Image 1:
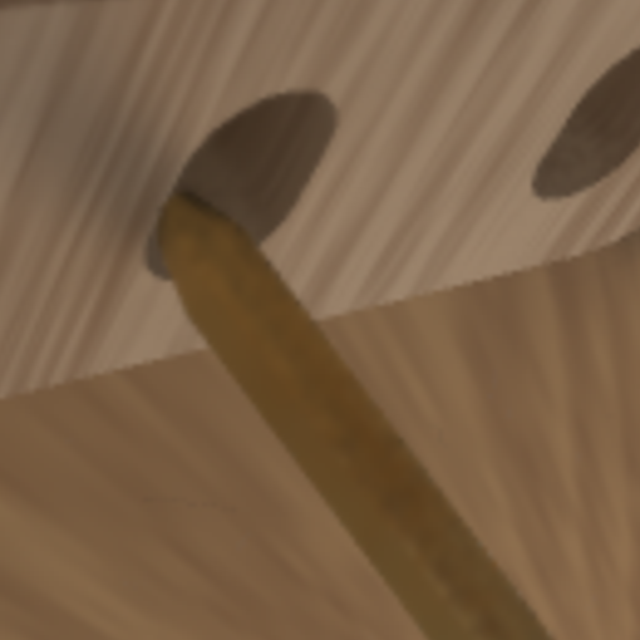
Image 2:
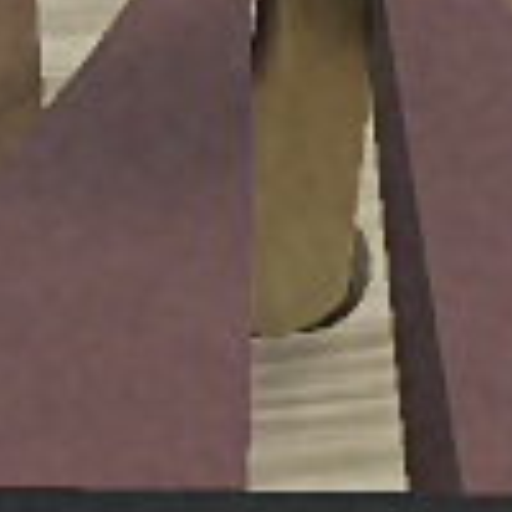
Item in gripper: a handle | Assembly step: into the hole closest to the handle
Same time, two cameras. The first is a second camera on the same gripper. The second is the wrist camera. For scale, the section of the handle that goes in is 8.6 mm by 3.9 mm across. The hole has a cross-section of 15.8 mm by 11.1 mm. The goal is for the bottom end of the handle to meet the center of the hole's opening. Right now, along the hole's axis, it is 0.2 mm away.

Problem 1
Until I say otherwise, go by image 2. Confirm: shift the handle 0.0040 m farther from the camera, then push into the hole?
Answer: No. Twist the handle 20.9 degrees clockwise, as seen from its back end. Then make that move, and push it straight in.
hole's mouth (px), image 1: [240, 189]
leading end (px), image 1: [175, 219]
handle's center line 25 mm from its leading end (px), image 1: [430, 560]
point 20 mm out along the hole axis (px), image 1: [436, 458]
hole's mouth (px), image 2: [268, 266]
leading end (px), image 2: [293, 317]
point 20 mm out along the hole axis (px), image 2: [273, 170]
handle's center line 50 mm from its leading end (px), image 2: [310, 32]
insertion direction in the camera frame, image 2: [0.00, 0.45, 0.90]
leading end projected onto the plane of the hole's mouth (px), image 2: [293, 317]
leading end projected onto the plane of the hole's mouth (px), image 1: [173, 217]

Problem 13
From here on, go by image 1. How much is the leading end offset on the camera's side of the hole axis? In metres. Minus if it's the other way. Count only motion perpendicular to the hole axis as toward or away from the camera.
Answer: +0.0019

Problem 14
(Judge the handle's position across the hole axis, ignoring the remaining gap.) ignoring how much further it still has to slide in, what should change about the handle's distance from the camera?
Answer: make it farther
